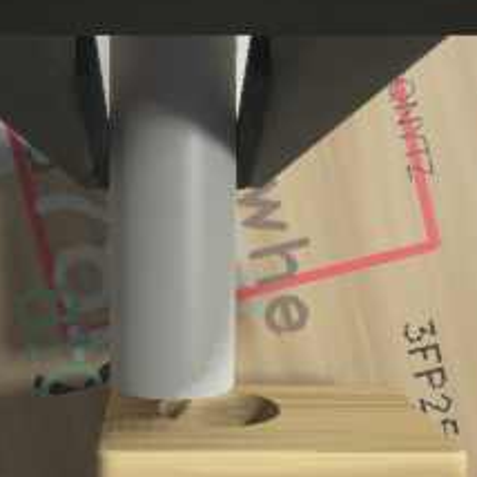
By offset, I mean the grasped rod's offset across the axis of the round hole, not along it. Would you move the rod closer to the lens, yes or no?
No
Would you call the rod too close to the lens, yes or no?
Yes
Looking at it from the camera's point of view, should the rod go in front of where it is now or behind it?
behind
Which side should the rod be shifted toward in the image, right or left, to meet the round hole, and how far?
Right, 7.3 mm
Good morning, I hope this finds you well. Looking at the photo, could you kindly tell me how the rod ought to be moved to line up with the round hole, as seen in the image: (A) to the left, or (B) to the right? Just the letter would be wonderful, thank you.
B
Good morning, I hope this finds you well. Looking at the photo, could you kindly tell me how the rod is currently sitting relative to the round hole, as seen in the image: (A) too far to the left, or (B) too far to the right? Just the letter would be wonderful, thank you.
A
